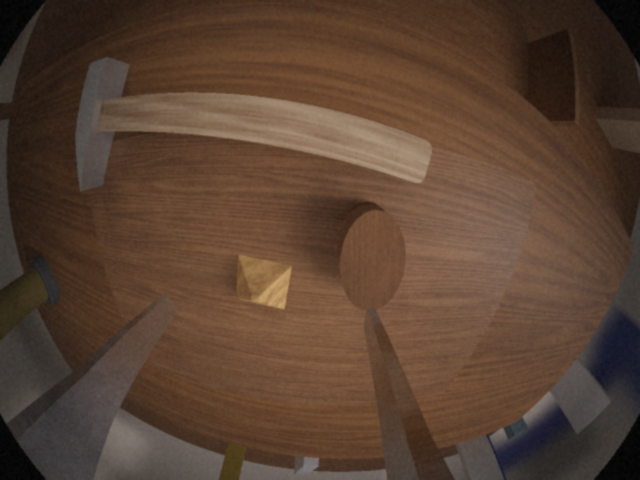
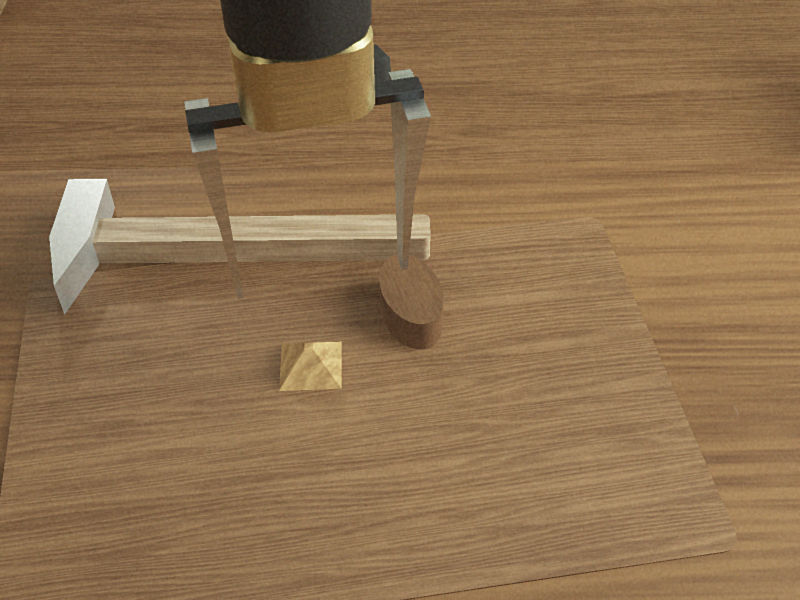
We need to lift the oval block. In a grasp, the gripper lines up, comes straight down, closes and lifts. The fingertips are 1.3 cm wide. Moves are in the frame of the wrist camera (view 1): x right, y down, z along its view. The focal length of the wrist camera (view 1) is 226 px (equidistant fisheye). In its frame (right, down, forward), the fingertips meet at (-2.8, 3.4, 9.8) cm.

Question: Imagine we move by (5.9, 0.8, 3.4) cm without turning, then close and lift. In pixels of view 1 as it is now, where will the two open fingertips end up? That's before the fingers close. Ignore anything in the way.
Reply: (290, 307) and (439, 304)

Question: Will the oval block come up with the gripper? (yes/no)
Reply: no

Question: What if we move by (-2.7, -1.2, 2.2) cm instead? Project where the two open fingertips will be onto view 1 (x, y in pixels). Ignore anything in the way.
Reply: (159, 272) and (307, 282)

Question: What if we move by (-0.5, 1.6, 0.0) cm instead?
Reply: (169, 329) and (352, 347)

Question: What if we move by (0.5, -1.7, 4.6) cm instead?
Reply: (215, 262) and (359, 266)

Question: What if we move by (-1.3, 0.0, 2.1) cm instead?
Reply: (175, 293) and (333, 304)

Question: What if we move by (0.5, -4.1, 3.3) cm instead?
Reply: (206, 227) and (363, 228)

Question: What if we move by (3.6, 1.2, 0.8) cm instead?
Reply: (241, 327) and (427, 327)

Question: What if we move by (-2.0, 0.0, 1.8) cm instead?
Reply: (164, 293) and (319, 306)
